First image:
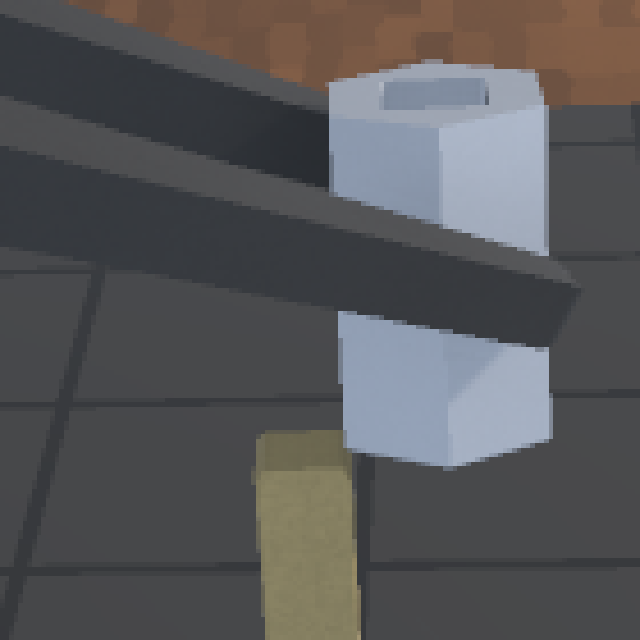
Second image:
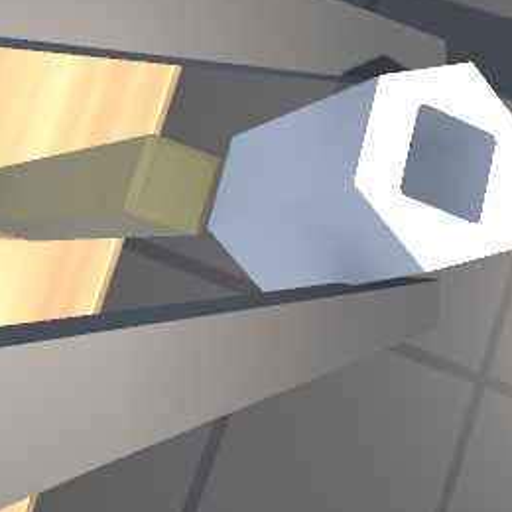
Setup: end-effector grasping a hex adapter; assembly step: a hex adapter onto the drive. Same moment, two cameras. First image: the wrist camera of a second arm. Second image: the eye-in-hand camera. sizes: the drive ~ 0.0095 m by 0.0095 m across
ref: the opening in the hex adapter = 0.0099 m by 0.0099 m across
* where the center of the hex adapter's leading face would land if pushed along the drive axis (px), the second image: (287, 210)
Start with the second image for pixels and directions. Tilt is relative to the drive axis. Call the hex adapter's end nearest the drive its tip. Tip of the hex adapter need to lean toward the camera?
No
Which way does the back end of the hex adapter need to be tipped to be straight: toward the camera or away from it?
The back end needs to be tipped toward the camera.
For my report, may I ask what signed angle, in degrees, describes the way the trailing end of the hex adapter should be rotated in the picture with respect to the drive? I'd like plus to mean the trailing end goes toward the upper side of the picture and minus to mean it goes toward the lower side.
-6°
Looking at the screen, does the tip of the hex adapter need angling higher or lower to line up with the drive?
Higher
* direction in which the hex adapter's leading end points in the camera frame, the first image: [0.07, 0.92, 0.38]
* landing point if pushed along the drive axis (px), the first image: (445, 435)
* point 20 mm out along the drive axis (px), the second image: (249, 175)
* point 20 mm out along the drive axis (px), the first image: (291, 267)
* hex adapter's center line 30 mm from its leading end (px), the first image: (435, 128)
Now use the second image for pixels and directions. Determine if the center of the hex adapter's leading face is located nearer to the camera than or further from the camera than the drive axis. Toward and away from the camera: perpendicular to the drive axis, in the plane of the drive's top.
further
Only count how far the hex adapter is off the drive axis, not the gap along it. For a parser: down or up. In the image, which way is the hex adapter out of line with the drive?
down
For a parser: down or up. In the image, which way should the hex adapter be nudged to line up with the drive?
up
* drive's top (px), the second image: (177, 184)
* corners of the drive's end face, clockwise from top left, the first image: (262, 432), (342, 428), (343, 468), (262, 472)
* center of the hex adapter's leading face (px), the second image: (292, 209)
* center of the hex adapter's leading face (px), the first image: (444, 423)
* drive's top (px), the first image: (302, 450)
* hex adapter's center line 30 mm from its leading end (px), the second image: (430, 169)
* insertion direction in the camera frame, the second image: [-0.59, 0.06, 0.80]
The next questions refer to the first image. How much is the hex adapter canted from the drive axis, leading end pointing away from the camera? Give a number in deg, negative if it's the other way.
-6
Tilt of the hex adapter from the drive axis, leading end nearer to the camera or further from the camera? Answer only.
nearer
